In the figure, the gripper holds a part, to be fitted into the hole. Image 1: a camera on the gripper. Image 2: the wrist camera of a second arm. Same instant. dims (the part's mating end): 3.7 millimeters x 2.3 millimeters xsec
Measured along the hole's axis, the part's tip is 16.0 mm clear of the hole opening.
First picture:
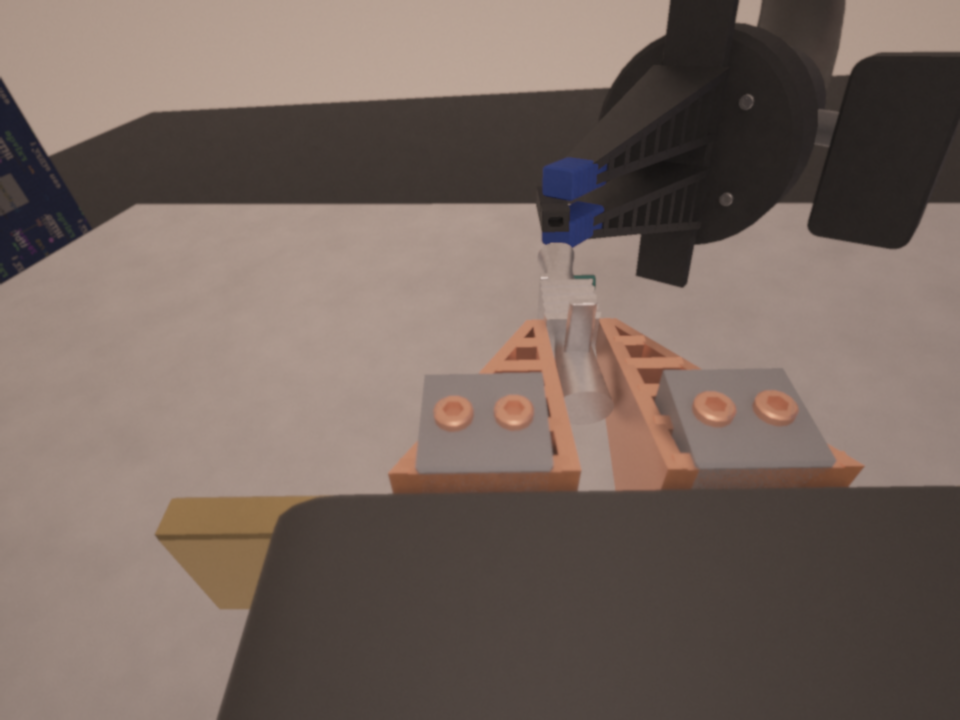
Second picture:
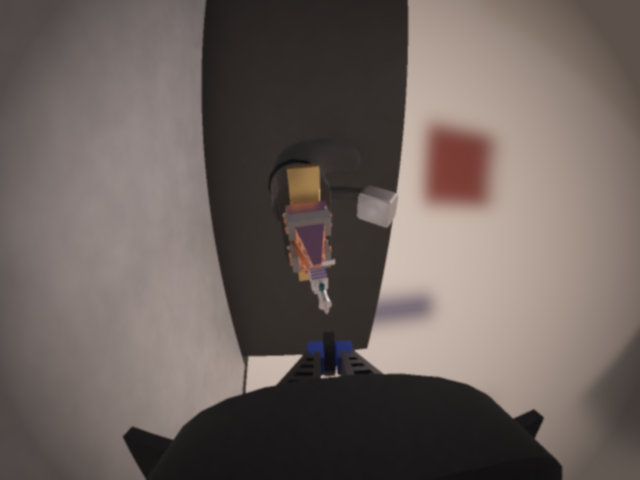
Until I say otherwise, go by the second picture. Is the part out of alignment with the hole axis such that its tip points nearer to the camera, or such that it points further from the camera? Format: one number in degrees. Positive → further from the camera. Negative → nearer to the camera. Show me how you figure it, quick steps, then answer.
Tip at [327, 313]
30 mm back along its center line: [317, 276]
If it were straight, that would be at [325, 276]
The difference has a component of 0.6 px nearer to the camera
At about 0.99 px/mm, that's 0.6 / 0.99 = 0.6 mm
Its back end leans asin(0.6 / 30) = 1° that way, so its tip points further from the camera
So: +1

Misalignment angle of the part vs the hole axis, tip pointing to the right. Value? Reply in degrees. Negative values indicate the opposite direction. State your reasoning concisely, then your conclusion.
Tip at [327, 313]
30 mm back along its center line: [317, 276]
If it were straight, that would be at [325, 276]
The difference has a component of 7.8 px to the left
At about 1.48 px/mm, that's 7.8 / 1.48 = 5.3 mm
Its back end leans asin(5.3 / 30) = 10° that way, so its tip points to the right
So: +10

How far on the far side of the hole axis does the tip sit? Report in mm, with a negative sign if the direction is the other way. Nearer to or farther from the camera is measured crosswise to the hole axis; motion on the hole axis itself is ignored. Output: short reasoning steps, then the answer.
The second picture: tip at [327, 313], hole at [328, 334]
The first picture: tip at [553, 244], hole at [555, 221]
Let g be the gap along the axis, d the offset away from the second picture's camera, and s the offset to the right in the second picture
s ≈ -0.2 mm
In the second picture it looks 13.0 mm out along the axis: 0.88 g - 0.48 d = 13.0
In the first picture it looks -2.0 mm across the axis (right is positive): -0.94 d + 0.33 s = -2.0
Solving: g = 15.9 mm, d = 2.1 mm
So: +2.1
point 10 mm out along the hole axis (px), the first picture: [559, 235]
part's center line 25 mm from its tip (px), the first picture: [565, 308]
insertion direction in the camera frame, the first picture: [0.02, -0.55, 0.83]
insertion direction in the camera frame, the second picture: [0.02, 0.64, -0.77]
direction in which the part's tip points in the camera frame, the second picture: [0.19, 0.64, -0.74]
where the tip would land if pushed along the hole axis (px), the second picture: [328, 336]
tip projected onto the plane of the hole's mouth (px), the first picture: [548, 222]

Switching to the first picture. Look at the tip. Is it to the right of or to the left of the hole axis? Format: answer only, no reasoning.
left

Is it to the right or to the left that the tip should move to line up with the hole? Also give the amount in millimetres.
2.1 mm right
